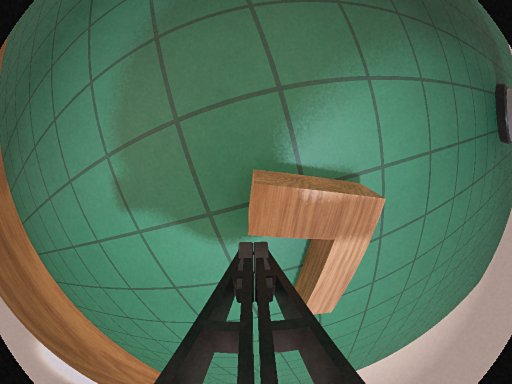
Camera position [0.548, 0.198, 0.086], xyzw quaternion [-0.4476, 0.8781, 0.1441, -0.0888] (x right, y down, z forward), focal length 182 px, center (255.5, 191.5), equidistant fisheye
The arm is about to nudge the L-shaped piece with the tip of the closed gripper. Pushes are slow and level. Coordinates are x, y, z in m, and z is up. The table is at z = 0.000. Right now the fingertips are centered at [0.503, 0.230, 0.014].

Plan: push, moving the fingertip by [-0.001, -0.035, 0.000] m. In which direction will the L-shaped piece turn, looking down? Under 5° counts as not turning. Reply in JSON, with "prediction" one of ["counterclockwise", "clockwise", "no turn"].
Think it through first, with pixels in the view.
The push goes from [253, 249] to [315, 212].
In the view, it goes mostly right.
The center of mass is at [322, 242].
The push's line passes above the center of mass.
Pushing right, above the center of mass, turns it clockwise.
Answer: {"prediction": "clockwise"}
